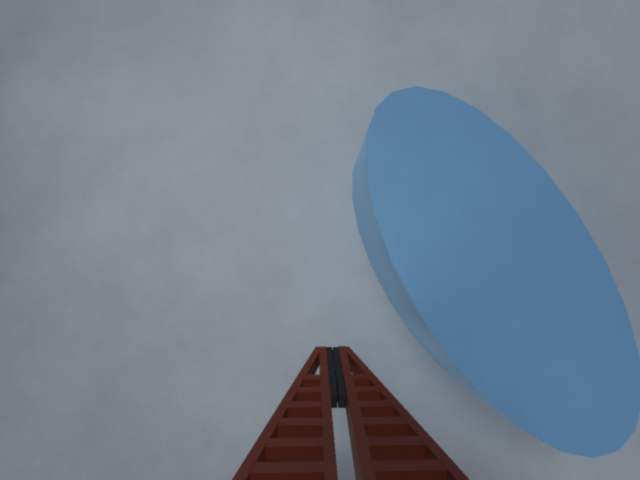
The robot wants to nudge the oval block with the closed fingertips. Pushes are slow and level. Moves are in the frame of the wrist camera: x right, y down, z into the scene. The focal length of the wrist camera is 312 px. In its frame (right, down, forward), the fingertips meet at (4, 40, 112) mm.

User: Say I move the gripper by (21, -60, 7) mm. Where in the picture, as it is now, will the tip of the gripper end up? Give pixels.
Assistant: (386, 189)

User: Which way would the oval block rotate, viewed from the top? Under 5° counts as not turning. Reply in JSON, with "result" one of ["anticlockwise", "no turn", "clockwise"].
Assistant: {"result": "clockwise"}

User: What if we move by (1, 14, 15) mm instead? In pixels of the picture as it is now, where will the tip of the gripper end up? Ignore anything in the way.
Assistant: (332, 373)

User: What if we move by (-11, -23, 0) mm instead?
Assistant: (302, 287)

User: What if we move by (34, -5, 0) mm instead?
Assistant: (428, 337)

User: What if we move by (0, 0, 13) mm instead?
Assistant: (329, 340)
